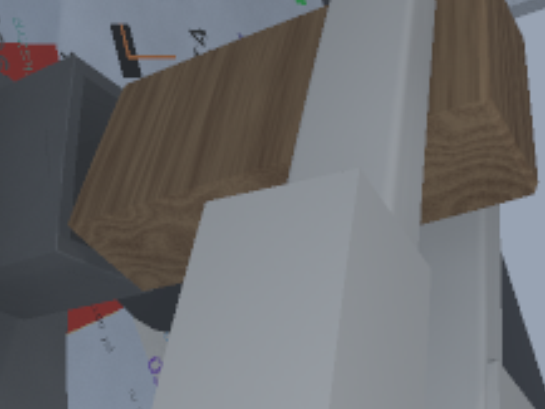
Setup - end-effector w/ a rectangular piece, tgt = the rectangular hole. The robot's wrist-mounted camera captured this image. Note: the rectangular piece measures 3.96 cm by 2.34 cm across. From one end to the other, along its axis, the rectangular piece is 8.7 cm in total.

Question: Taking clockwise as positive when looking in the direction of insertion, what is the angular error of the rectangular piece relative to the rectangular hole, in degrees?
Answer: 18°
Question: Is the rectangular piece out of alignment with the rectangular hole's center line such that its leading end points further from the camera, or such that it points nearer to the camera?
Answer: Further
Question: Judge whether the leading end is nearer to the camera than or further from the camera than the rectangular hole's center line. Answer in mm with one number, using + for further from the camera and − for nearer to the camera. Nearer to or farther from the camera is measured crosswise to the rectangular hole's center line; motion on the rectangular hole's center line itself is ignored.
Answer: -6.9
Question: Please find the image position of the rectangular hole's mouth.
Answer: [111, 173]
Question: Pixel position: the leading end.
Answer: [127, 185]
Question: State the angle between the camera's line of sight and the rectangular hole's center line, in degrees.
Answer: 51
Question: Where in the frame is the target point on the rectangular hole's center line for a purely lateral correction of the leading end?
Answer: [139, 163]
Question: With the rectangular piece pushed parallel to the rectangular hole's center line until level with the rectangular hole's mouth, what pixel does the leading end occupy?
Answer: [99, 195]
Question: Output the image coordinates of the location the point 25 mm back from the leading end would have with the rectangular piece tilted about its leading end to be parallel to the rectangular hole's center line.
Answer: [219, 155]
